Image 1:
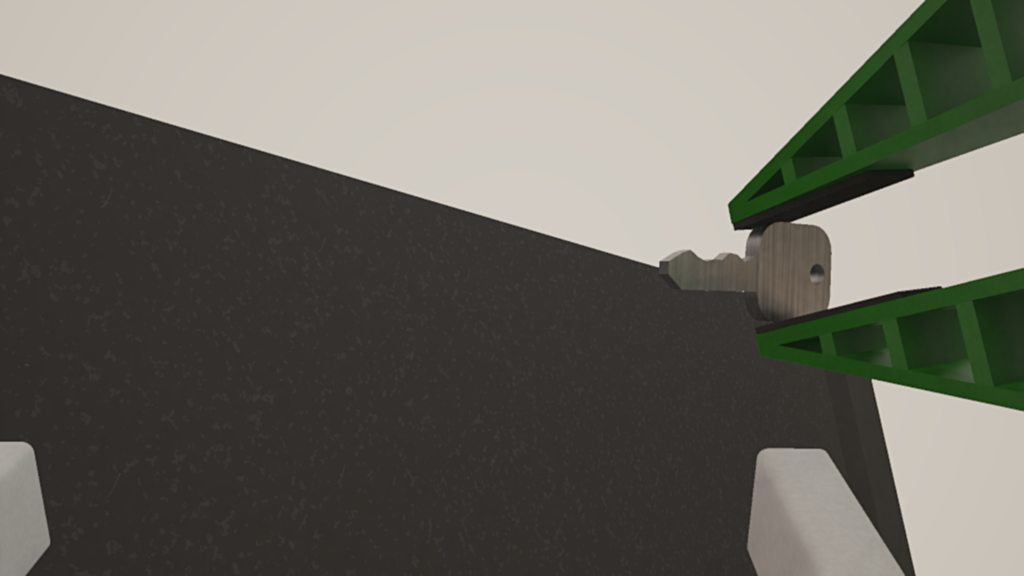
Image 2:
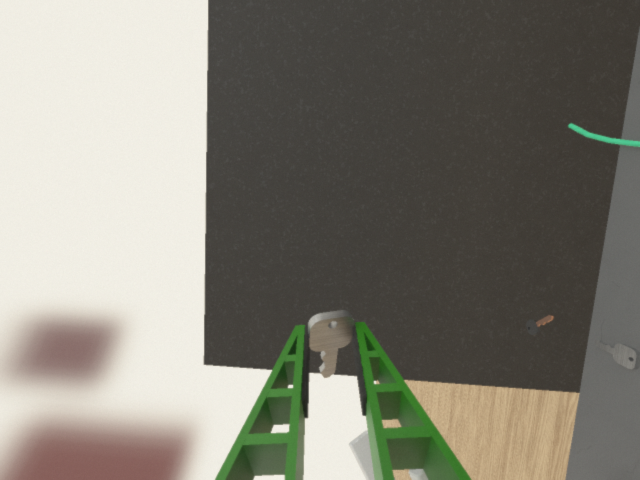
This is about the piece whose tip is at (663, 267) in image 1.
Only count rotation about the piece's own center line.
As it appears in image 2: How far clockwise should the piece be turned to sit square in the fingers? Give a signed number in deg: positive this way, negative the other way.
13

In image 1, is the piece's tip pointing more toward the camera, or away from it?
Toward

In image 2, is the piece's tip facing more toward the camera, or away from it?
Away
